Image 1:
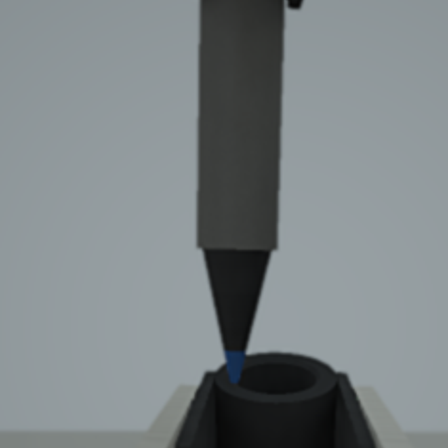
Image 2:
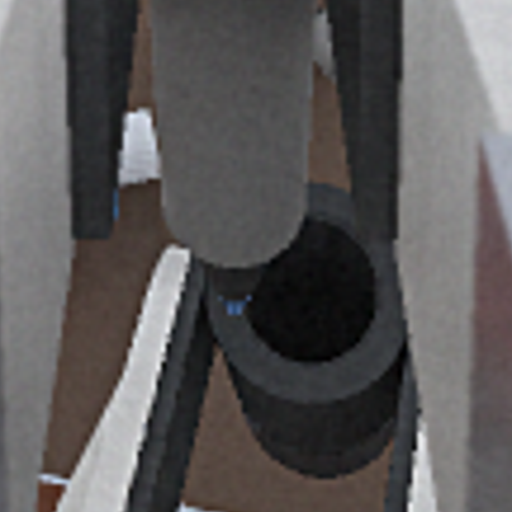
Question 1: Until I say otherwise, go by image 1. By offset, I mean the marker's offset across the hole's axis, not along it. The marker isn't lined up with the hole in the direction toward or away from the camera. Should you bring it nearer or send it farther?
Farther
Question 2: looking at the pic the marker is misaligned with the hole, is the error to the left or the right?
to the left
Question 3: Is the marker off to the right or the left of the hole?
It's off to the left.
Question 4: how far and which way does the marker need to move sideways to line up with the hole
7.9 mm right
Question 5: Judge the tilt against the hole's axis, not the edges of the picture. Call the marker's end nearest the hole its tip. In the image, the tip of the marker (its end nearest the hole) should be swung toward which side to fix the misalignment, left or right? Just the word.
right
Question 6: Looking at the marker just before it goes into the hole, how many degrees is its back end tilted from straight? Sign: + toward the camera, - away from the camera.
-13°
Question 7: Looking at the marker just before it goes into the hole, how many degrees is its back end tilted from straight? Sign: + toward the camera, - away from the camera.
-13°
